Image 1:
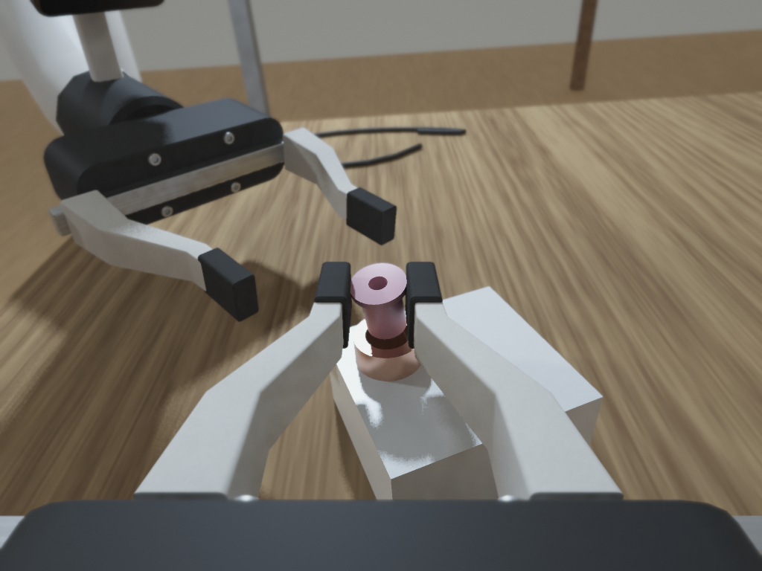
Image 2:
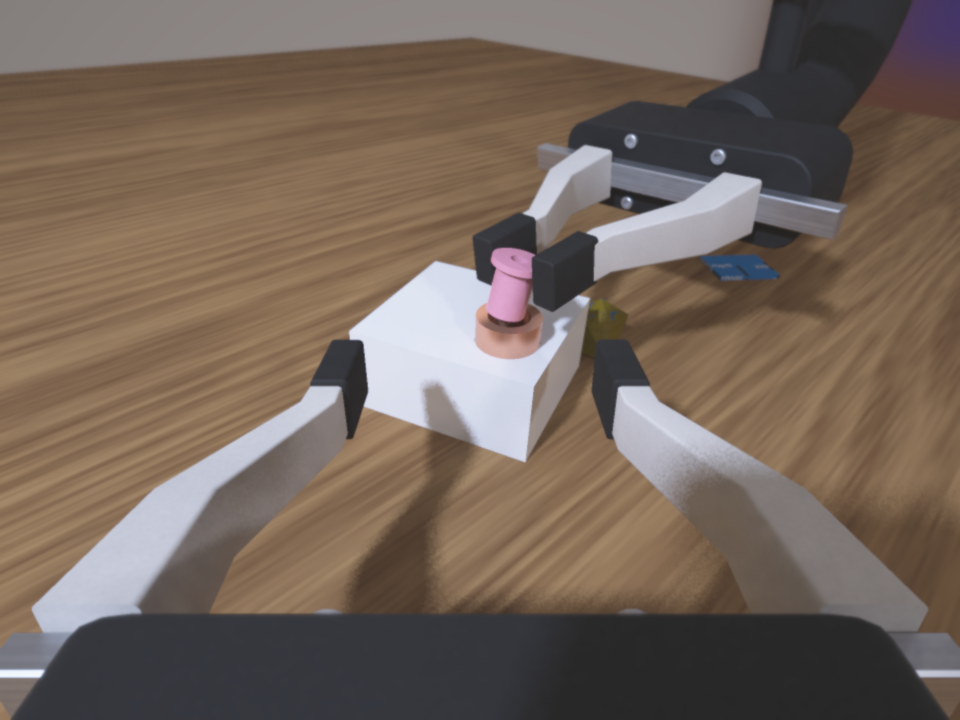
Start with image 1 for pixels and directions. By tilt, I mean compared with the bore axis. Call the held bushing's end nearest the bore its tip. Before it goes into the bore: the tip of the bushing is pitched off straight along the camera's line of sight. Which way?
Away from the lens

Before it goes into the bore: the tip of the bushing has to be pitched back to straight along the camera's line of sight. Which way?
Toward the lens

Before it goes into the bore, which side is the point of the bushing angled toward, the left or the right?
It's angled toward the right.

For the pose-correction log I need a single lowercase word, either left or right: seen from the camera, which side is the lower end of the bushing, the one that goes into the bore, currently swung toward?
right

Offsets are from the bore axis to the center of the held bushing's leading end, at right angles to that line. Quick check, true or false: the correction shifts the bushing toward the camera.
True

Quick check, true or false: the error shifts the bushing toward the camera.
False
